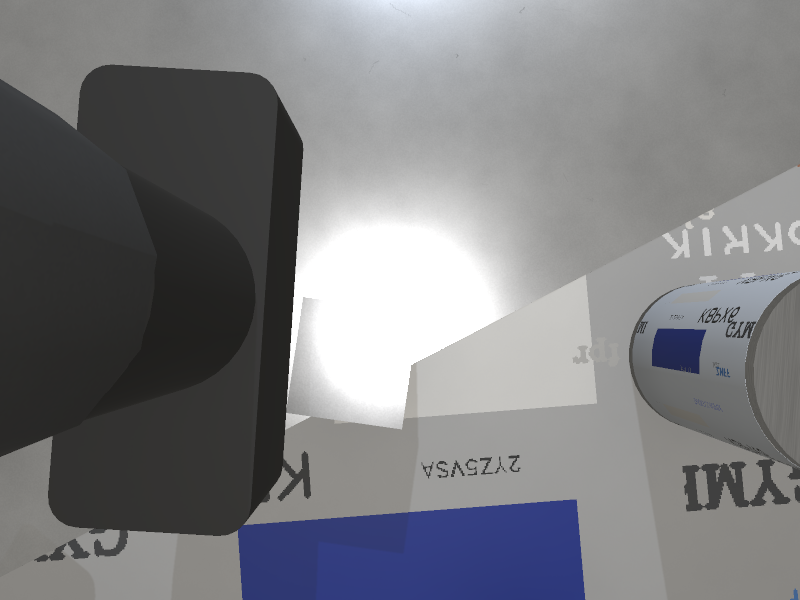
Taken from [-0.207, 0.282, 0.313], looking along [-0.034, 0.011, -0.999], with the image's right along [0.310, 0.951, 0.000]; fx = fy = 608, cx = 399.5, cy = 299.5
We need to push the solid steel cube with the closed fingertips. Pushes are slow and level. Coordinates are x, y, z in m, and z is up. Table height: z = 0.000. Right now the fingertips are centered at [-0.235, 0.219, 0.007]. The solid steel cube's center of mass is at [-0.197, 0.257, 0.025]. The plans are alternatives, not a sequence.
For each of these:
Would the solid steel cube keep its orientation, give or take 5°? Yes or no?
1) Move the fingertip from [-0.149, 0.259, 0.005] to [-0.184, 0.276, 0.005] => No
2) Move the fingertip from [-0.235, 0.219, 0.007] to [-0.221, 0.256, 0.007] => No
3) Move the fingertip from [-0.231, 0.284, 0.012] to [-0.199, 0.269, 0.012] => No
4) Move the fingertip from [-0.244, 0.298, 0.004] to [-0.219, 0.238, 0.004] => No
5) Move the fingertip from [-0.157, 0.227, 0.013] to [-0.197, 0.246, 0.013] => No
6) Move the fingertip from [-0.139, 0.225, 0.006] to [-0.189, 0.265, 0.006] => No
